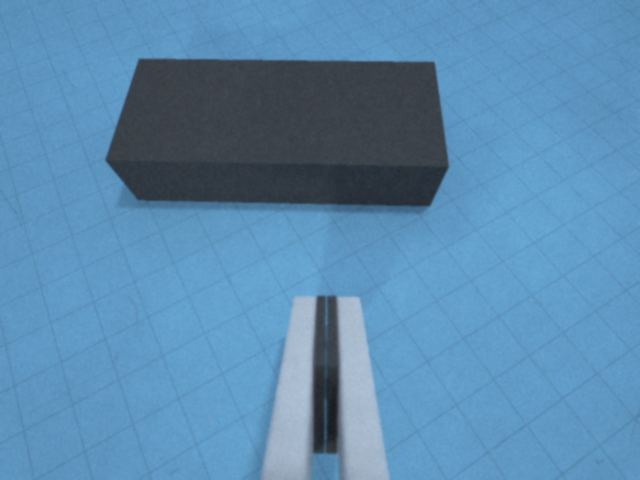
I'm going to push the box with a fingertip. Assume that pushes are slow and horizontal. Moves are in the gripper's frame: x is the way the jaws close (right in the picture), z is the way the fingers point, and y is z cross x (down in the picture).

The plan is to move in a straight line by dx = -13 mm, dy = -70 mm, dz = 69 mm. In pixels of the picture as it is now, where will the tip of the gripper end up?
[295, 66]

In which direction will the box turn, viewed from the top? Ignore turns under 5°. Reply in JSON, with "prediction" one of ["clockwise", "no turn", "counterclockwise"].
{"prediction": "counterclockwise"}

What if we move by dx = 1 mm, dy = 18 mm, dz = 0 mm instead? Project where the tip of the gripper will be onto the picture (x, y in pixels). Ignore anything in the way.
[329, 389]
